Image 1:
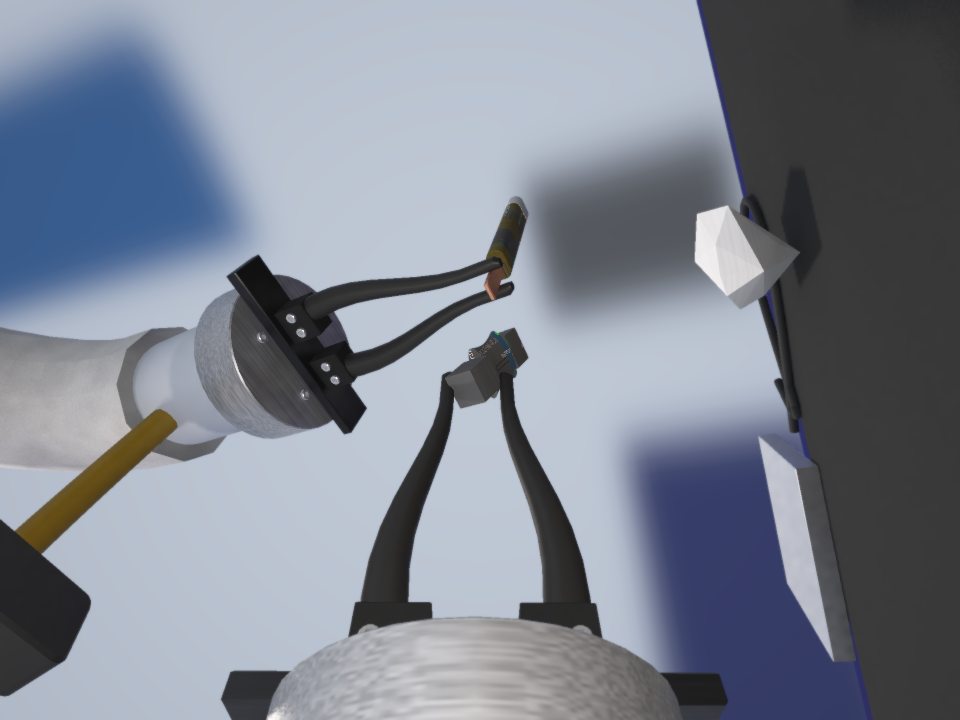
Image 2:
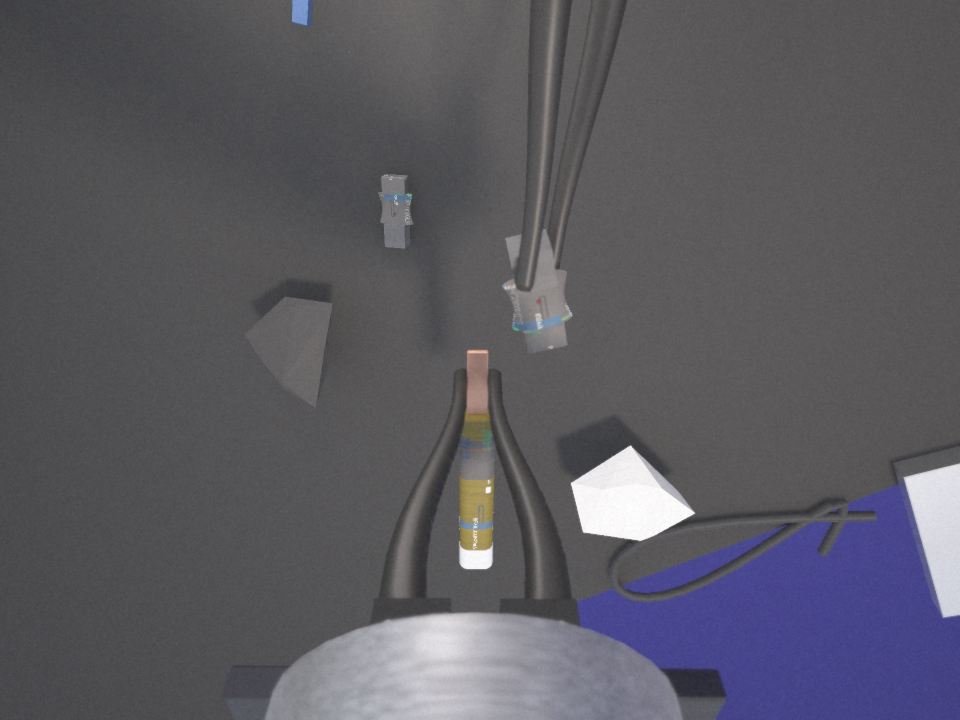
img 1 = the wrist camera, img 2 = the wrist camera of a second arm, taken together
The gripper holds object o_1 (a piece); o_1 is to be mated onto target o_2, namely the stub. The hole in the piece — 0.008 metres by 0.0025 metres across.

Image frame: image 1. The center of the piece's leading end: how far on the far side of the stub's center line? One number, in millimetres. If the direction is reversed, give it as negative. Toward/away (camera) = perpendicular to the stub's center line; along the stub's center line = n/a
18
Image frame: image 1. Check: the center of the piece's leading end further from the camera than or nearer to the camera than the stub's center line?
Further
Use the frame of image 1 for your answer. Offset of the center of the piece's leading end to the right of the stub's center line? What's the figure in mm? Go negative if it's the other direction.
15
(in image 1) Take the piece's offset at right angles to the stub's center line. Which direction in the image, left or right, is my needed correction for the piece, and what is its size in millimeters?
Left, 15 mm
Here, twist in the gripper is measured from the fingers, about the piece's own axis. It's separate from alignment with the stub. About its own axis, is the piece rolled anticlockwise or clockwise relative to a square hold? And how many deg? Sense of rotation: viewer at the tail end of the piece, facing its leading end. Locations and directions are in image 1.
Anticlockwise, 29°
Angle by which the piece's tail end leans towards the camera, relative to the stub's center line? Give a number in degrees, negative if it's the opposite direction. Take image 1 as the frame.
1
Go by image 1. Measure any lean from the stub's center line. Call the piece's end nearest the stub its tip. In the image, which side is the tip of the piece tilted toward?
Right
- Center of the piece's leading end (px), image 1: [513, 345]
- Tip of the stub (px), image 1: [489, 292]
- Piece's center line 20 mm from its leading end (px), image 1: [491, 366]
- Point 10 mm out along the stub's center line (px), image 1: [485, 304]
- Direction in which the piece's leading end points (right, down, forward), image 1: [0.46, -0.40, 0.79]
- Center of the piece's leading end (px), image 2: [545, 342]
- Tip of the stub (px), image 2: [477, 350]
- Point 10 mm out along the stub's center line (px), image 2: [478, 324]
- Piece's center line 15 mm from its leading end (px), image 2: [539, 308]
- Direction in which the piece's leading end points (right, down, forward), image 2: [0.21, 0.70, 0.68]
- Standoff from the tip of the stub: 4 mm
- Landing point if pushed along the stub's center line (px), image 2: [545, 351]
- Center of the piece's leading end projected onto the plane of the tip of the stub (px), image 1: [514, 340]
